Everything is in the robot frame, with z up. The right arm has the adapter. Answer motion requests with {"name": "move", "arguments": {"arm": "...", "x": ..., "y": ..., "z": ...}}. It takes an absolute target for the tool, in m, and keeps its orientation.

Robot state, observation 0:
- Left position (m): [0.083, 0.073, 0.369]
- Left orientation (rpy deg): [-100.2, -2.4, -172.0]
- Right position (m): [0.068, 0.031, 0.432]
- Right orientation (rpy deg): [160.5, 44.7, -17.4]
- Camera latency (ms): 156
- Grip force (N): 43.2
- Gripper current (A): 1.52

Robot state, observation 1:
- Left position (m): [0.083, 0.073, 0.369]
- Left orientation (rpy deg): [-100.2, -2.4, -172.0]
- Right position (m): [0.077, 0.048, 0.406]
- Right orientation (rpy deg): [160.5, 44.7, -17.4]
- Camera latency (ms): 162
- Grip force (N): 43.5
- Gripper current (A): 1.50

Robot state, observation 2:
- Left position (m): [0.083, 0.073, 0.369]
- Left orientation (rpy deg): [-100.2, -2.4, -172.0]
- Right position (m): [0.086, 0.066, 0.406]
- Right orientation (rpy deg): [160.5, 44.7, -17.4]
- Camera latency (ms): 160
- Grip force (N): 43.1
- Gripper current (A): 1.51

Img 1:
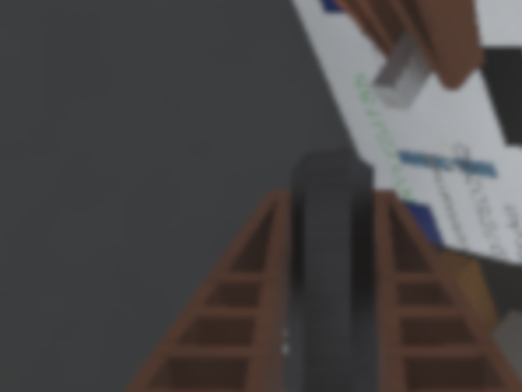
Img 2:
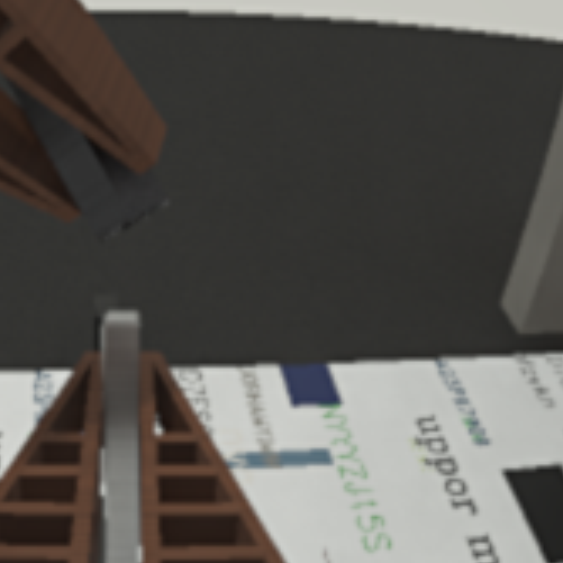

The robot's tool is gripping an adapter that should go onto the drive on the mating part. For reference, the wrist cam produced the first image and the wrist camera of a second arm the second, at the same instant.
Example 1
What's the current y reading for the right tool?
0.066

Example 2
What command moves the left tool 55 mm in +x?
{"name": "move", "arguments": {"arm": "left", "x": 0.138, "y": 0.073, "z": 0.369}}
